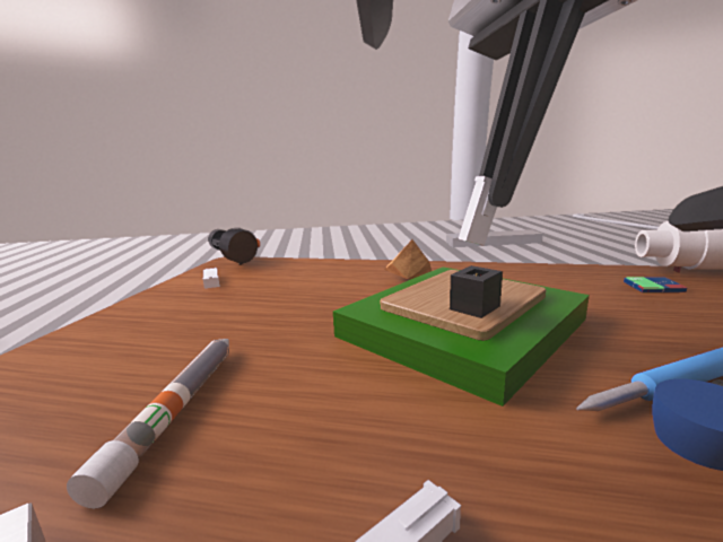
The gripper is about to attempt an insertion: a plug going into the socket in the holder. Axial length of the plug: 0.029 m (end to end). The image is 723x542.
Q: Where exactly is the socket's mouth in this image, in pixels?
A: [476, 272]
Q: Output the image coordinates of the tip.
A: [471, 242]
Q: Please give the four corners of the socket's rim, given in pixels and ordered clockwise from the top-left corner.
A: [463, 273], [474, 268], [489, 271], [479, 276]
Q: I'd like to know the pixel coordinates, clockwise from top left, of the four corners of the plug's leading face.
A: [458, 238], [476, 243], [484, 246], [465, 241]
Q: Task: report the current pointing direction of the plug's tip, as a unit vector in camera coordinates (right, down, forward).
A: [-0.26, 0.95, 0.19]
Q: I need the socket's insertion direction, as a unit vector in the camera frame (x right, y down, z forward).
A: [0.03, 0.95, 0.30]
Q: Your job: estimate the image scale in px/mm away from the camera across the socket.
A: 0.6
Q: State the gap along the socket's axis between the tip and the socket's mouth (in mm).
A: 16
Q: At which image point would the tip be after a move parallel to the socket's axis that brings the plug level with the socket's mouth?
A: [469, 276]
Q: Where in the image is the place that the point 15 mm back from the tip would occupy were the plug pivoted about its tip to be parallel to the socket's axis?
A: [472, 209]
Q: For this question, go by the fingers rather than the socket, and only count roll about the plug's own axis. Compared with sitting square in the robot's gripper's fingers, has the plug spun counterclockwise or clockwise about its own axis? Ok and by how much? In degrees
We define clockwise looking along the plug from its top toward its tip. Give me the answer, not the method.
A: 0 degrees
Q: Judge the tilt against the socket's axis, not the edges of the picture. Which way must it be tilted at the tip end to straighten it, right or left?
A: right
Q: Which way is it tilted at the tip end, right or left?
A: left
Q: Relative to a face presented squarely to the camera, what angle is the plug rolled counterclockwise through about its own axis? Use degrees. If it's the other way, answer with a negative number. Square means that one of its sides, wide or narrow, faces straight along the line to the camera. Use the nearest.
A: 28
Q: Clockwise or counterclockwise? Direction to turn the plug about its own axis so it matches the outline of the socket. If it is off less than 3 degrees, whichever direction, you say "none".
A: Counterclockwise
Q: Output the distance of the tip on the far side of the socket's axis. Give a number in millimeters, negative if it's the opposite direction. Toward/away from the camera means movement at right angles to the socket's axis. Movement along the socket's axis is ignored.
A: -7
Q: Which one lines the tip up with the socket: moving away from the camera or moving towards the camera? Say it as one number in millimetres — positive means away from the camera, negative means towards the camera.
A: 7
